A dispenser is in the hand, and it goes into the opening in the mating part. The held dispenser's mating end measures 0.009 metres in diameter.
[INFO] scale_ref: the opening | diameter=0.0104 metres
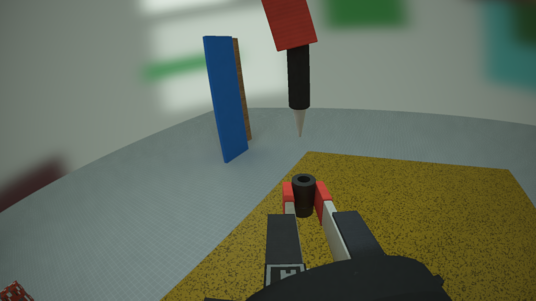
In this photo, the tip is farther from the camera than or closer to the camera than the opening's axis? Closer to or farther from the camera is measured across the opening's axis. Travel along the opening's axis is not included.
closer

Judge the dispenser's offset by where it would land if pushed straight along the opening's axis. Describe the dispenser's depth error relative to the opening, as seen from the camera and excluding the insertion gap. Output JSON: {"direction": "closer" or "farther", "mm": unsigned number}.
{"direction": "closer", "mm": 12.9}

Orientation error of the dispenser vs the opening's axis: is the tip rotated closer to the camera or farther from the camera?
farther
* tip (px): (299, 136)
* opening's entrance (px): (303, 179)
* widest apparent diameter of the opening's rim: 13 px
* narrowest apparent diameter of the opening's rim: 7 px
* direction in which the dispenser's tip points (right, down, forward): [0.06, 0.89, 0.44]
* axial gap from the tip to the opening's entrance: 40.0 mm
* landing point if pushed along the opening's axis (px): (298, 187)
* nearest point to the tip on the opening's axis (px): (305, 130)
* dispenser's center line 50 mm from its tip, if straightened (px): (300, 58)
